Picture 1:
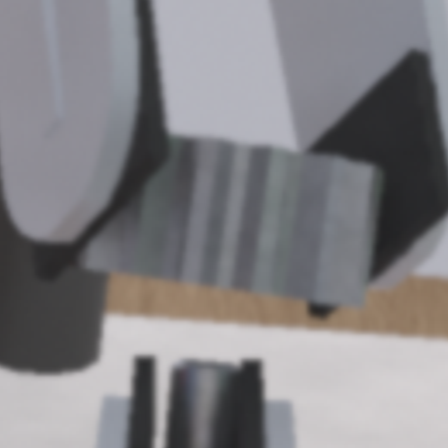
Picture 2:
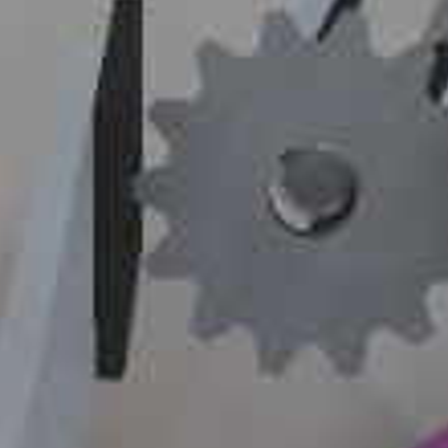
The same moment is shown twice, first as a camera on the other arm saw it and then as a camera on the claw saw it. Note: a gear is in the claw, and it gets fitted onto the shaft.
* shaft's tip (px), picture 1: (207, 360)
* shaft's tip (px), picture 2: (313, 178)
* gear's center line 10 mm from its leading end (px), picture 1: (232, 165)
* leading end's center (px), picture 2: (313, 186)
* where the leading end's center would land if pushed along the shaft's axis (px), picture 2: (312, 177)
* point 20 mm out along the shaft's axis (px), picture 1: (229, 116)
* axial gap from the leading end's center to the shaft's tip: 6.0 mm
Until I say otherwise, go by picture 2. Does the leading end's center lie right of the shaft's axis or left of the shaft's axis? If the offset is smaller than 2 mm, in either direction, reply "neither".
neither
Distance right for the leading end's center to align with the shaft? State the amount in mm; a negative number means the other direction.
0.1
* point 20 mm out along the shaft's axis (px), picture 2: (317, 210)
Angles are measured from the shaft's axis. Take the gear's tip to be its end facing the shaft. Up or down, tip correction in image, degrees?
Up 5°
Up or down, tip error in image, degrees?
Down 5°
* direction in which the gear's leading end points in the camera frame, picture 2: [0.03, 0.18, 0.98]
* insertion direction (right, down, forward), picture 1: [-0.09, 0.99, -0.14]
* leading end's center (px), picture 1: (215, 287)
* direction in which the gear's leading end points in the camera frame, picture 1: [-0.14, 0.99, -0.07]
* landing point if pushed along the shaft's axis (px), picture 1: (208, 360)
